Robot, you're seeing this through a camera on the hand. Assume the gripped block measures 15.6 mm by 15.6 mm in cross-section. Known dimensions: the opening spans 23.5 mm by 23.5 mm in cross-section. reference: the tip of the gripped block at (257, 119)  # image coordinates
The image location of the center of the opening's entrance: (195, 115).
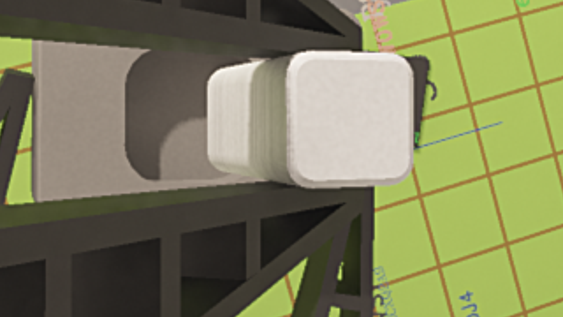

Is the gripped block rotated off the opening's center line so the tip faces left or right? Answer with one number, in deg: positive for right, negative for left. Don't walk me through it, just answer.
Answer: 0
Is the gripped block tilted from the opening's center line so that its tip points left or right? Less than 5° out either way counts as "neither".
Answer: neither
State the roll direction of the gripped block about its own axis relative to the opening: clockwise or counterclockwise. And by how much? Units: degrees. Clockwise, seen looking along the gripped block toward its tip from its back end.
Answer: 0°
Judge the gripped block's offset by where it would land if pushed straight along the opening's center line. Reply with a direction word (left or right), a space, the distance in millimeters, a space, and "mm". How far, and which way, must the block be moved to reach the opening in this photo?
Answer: left 5 mm
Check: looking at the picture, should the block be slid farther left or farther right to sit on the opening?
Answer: Farther left
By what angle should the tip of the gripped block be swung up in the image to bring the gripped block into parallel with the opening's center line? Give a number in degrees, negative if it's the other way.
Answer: 1
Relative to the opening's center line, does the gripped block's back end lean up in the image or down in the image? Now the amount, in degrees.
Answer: Up, 1°
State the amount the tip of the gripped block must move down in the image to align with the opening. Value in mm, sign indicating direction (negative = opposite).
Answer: 0
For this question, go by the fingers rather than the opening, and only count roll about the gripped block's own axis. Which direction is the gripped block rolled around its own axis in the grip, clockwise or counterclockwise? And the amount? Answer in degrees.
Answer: 0°
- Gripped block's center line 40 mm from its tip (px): (343, 119)
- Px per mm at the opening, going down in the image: 5.8
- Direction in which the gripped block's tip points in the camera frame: [-0.42, 0.02, 0.91]
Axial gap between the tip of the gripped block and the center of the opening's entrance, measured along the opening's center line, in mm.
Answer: Hard to tell from nearly end-on: probably 16 to 35 mm. A look from the side would help.
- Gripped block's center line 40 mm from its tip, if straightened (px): (343, 126)
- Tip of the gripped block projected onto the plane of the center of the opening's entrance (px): (222, 117)
